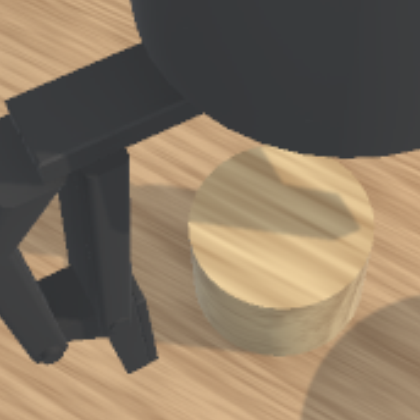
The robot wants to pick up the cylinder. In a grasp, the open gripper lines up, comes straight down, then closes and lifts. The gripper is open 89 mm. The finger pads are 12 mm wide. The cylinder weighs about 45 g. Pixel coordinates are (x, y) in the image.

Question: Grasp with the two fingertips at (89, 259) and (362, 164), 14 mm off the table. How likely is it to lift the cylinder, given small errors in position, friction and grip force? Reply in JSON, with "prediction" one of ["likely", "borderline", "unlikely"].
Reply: {"prediction": "borderline"}
